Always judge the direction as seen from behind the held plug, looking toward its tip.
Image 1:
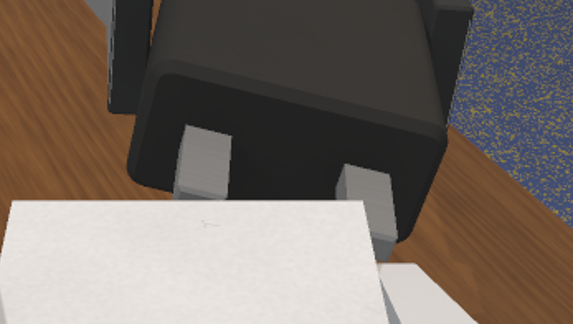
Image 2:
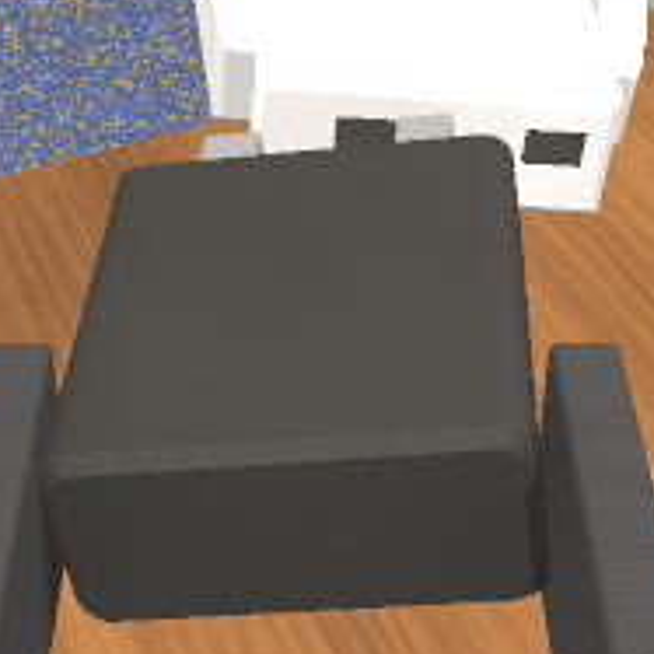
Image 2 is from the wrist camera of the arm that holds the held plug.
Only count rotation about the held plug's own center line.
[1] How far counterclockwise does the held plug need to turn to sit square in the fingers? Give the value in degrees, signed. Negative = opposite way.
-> -9
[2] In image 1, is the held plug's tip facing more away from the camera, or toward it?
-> Toward
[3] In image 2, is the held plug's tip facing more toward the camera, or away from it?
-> Away
